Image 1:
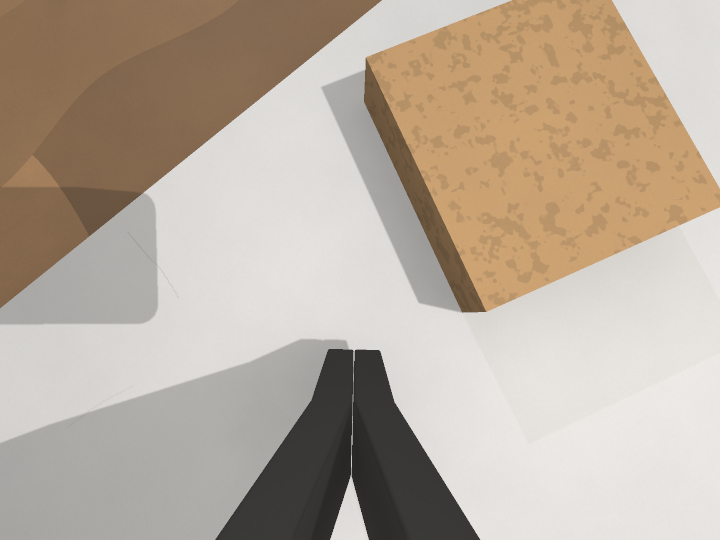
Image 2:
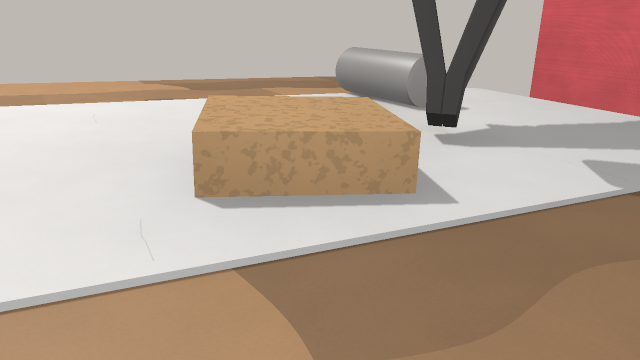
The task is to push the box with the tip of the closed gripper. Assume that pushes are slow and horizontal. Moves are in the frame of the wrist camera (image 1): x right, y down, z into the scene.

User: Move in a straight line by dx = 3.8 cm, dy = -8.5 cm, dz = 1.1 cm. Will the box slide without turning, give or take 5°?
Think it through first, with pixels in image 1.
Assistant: The push goes from (353, 385) to (472, 110).
In image 1, it goes mostly up.
The center of mass is at (525, 146).
The push's line passes left of the center of mass.
Pushing up, left of the center of mass, turns it clockwise.
Answer: No
